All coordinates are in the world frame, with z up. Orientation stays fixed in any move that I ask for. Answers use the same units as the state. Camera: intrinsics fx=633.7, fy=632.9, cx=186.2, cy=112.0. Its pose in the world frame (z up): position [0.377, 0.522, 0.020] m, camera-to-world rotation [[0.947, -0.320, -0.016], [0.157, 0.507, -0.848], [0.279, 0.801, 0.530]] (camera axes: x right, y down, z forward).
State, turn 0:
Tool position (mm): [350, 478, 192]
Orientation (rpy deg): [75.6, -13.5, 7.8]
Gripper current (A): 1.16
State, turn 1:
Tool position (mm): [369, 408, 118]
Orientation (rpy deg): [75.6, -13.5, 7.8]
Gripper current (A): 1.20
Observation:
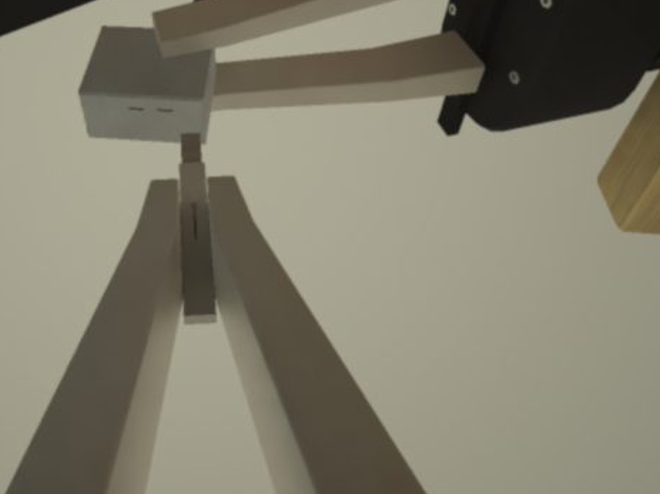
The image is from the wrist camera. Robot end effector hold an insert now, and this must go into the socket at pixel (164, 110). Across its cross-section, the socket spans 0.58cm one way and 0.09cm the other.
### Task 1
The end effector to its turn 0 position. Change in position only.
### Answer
[-19, 70, 74]

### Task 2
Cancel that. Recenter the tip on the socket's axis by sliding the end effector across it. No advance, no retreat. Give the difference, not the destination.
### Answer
[-14, -7, 12]

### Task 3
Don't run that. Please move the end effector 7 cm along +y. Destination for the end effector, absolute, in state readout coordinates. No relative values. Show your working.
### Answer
Now at [369, 408, 118]
Move by [0, 70, 0]
x: 369 + 0 = 369
y: 408 + 70 = 478
z: 118 + 0 = 118
=> [369, 478, 118]
